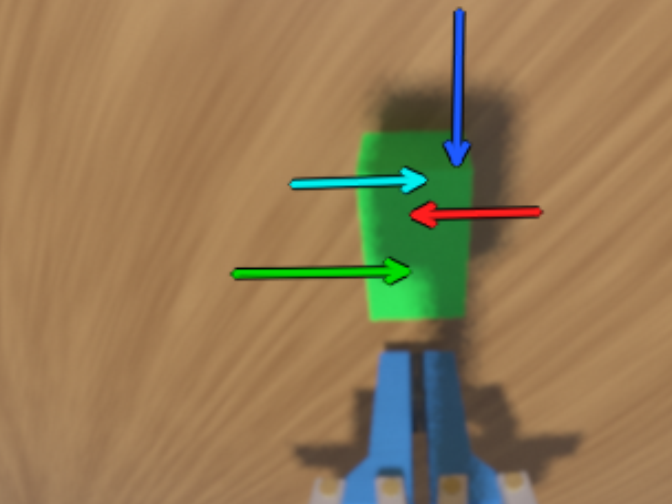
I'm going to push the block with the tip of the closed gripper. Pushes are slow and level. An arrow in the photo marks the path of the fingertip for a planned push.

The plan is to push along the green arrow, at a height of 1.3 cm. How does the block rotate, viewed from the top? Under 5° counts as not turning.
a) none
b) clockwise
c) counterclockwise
c
